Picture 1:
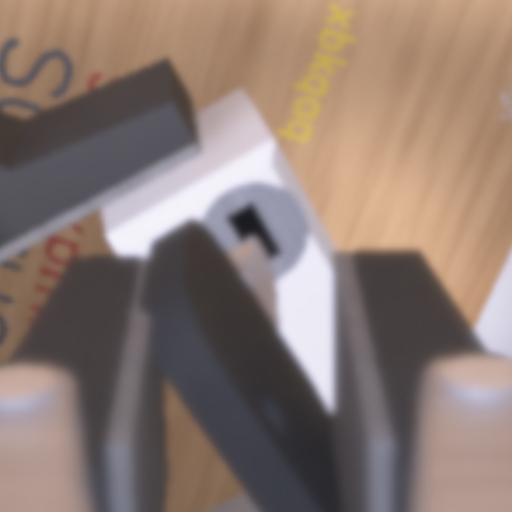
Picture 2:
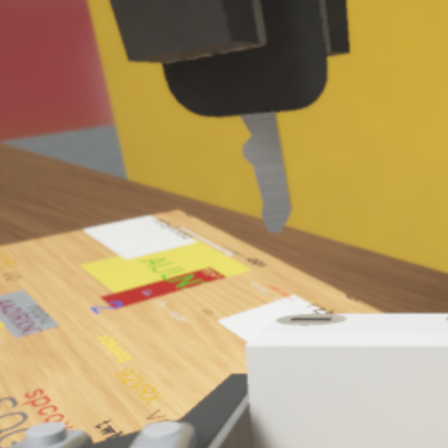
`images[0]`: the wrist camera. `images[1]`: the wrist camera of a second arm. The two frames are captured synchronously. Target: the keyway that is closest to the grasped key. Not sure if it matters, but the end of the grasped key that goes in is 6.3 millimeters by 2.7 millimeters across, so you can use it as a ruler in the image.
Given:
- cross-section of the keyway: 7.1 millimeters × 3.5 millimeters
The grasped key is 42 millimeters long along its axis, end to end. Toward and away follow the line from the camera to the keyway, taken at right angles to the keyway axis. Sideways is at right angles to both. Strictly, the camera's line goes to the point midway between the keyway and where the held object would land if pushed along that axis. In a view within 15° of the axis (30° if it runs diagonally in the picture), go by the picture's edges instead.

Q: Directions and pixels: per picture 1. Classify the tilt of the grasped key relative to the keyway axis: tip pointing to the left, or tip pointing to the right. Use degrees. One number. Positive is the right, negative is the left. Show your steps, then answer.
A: Tip at (247, 250)
30 mm back along its center line: (250, 381)
If it were straight, that would be at (307, 385)
The difference has a component of 49.6 px to the left
At about 12.83 px/mm, that's 49.6 / 12.83 = 3.9 mm
Its back end leans asin(3.9 / 30) = 7° that way, so its tip points to the right
=> +7
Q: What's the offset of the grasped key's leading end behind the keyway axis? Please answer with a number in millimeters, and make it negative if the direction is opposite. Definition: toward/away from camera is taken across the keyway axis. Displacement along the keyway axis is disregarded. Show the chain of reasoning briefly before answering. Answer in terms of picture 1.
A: Picture 1: tip at (247, 250), keyway at (254, 234)
Picture 2: tip at (276, 231), keyway at (311, 319)
Let g be the gap along the axis, d the offset away from picture 1's camera, and s the offset to the right in picture 1
s ≈ -1.3 mm
In picture 1 it looks 1.1 mm out along the axis: 0.38 g + 0.93 d + 0.01 s = 1.1
In picture 2 it looks 14.9 mm out along the axis: 0.99 g - 0.05 d + 0.16 s = 14.9
Solving: g = 15.0 mm, d = -4.9 mm
=> -4.9
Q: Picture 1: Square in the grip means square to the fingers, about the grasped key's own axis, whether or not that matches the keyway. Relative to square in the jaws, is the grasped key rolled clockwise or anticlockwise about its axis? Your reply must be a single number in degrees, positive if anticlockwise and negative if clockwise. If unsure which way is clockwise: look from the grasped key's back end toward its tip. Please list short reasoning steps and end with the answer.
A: Across its tip, its midline runs from (235, 257) to (259, 243)
Square in the fingers, that would run from (233, 250) to (261, 249)
So it's rolled about 31° anticlockwise
=> +31
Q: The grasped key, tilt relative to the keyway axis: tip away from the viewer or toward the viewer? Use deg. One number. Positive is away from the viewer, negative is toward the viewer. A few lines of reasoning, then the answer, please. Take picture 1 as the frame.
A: Tip at (247, 250)
30 mm back along its center line: (250, 381)
If it were straight, that would be at (307, 385)
The difference has a component of 24.8 px toward the viewer
At about 11.37 px/mm, that's 24.8 / 11.37 = 2.2 mm
Its back end leans asin(2.2 / 30) = 4° that way, so its tip points away from the viewer
=> +4
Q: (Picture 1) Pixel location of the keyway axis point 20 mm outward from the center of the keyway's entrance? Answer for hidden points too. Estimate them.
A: (287, 306)
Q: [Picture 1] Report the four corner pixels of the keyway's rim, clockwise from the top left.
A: (224, 216), (252, 200), (282, 252), (255, 268)
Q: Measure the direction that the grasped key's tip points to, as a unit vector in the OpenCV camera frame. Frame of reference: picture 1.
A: [-0.01, -0.33, 0.94]
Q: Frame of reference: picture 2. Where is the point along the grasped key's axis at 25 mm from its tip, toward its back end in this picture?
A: (247, 65)
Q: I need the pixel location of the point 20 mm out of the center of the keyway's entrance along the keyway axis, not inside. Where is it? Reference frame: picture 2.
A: (305, 201)
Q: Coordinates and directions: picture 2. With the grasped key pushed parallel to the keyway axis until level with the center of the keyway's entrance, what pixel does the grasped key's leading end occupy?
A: (281, 320)
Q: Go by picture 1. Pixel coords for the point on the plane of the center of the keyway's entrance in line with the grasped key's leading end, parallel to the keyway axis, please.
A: (225, 201)
